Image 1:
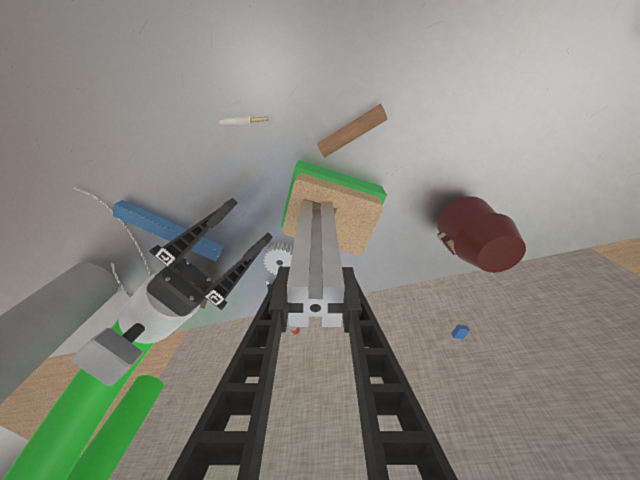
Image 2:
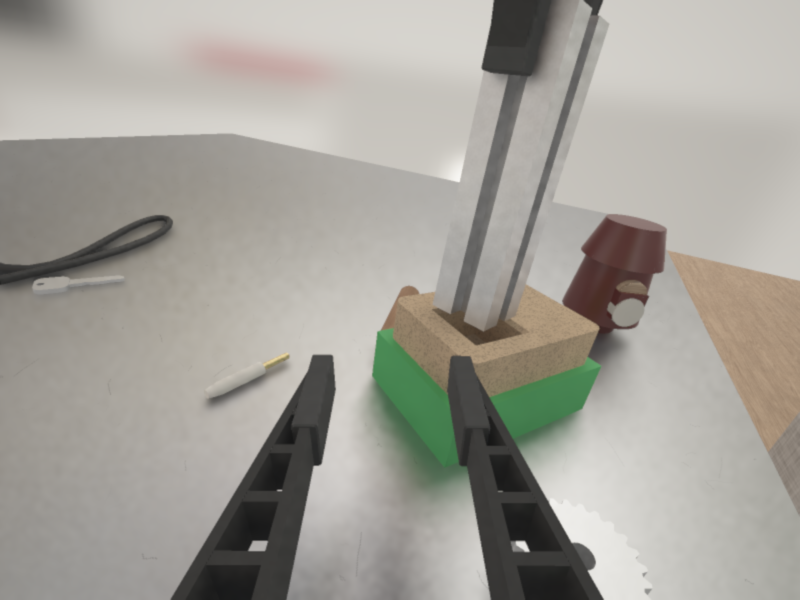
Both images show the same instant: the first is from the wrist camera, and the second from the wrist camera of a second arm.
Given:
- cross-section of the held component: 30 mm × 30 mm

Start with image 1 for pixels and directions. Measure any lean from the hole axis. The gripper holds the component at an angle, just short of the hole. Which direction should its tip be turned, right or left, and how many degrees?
Right, 3 degrees

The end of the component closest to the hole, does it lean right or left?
It leans left.

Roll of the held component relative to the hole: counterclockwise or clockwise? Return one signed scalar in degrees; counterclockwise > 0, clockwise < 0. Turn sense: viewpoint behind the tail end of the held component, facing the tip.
16

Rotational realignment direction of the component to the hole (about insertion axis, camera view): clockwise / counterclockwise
clockwise

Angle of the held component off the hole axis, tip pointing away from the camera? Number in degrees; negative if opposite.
1

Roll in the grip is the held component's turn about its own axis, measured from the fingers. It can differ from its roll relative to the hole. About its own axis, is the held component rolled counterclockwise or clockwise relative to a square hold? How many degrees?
0°

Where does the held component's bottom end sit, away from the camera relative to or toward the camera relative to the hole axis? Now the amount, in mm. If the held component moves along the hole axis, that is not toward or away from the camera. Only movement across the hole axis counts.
toward, 4.9 mm

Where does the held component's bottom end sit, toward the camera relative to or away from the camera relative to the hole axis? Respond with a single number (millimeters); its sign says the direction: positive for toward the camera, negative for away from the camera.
4.9
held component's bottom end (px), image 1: (316, 215)
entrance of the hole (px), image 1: (315, 218)
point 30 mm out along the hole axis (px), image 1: (313, 232)
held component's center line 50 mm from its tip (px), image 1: (316, 241)
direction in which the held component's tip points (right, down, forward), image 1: [-0.01, -0.50, 0.87]
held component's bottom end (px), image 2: (474, 310)
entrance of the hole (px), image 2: (479, 320)
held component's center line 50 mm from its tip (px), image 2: (501, 209)
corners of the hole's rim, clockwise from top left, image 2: (436, 310), (482, 302), (524, 330), (476, 342)
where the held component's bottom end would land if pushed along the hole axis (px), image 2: (473, 315)
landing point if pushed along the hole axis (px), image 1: (316, 214)
